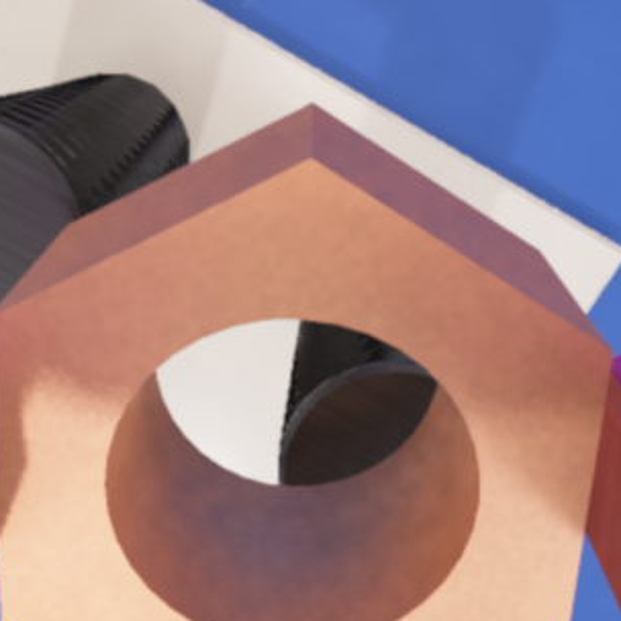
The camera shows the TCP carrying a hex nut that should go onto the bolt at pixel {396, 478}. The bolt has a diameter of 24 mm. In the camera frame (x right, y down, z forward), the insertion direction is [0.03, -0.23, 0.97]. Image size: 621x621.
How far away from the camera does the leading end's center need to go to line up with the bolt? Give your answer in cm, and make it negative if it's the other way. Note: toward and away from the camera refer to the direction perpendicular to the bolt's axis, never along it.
+1.5
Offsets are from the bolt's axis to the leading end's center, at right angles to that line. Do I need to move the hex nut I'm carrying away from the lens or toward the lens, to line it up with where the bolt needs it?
I need to move it away from the lens.
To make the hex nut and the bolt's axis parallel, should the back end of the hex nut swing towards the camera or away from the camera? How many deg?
4 deg towards
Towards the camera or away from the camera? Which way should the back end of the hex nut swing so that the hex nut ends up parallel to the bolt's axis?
towards
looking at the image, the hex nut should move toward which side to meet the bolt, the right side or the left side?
the right side
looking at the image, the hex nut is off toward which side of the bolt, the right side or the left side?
the left side
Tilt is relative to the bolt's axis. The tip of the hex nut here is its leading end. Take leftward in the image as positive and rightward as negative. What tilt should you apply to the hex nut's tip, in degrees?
-2°
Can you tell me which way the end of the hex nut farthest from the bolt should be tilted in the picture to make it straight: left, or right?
Left
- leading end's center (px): (298, 361)
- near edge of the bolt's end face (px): (397, 372)
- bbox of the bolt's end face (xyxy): [284, 373, 509, 578]
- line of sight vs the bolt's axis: 27 deg
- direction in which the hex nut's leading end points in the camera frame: [0.00, -0.30, 0.95]
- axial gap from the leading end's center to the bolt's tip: 0.8 cm
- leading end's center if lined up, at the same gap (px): (400, 520)
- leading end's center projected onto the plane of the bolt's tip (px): (302, 331)
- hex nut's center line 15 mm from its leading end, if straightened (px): (287, 437)
